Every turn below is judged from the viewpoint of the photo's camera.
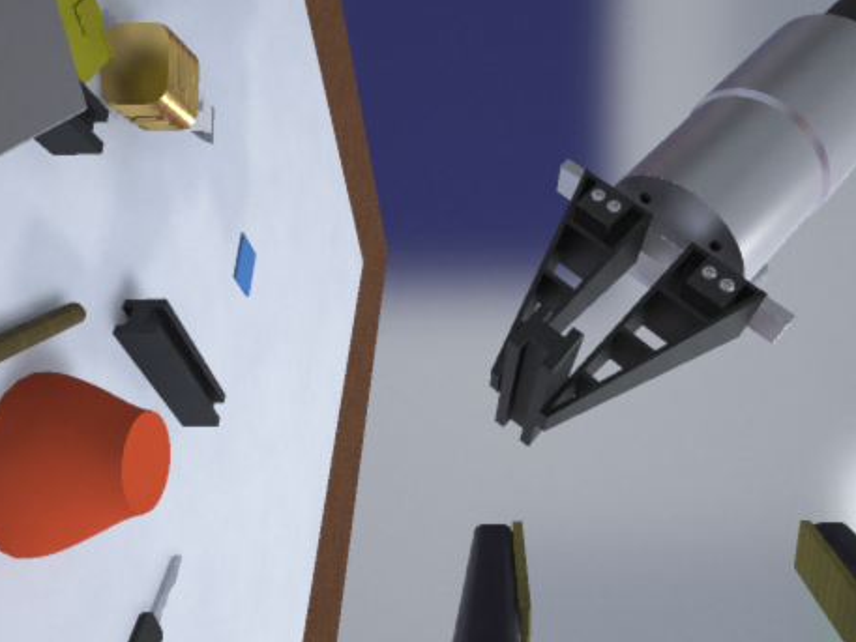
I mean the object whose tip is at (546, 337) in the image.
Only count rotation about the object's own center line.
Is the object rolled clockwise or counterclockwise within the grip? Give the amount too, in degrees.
Counterclockwise, 4.1°

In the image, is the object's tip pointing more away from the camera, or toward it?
Toward

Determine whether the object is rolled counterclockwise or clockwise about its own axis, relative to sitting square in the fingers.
Counterclockwise
